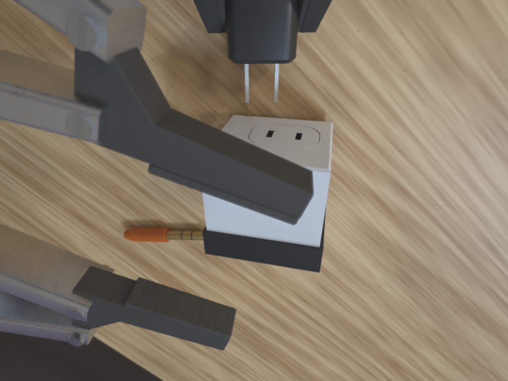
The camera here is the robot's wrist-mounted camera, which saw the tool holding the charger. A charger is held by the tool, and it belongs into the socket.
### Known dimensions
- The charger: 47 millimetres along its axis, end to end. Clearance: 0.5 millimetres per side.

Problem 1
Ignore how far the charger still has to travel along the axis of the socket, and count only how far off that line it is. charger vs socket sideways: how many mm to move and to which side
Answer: 10.6 mm, right

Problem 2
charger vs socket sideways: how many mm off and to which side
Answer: 10.6 mm, left

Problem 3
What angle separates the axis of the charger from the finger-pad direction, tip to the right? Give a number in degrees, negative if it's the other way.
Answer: 0

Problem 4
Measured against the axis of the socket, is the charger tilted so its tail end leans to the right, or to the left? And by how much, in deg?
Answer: 0 deg

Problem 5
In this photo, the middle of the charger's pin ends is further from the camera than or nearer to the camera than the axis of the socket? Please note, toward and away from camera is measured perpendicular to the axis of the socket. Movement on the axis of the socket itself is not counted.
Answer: Further

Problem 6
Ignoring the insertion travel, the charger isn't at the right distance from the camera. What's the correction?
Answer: Bring it closer to the camera.

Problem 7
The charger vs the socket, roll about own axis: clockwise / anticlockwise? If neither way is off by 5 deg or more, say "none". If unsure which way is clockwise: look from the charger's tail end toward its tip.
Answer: Anticlockwise

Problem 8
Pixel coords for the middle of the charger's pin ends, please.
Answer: (261, 100)

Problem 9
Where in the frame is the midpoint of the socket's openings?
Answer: (284, 135)

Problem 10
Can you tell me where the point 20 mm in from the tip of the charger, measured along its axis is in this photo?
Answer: (261, 53)

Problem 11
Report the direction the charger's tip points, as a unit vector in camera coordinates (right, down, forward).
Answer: [0.01, 0.83, 0.56]

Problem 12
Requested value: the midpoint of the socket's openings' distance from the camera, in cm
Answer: 14.0 cm

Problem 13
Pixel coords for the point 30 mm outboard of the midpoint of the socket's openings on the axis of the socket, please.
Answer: (287, 62)

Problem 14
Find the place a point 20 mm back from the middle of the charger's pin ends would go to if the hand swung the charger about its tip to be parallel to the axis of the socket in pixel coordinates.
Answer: (261, 53)

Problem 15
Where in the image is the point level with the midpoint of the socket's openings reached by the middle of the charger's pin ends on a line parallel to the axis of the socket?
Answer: (261, 124)

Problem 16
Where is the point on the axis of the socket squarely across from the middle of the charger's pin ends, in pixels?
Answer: (285, 109)
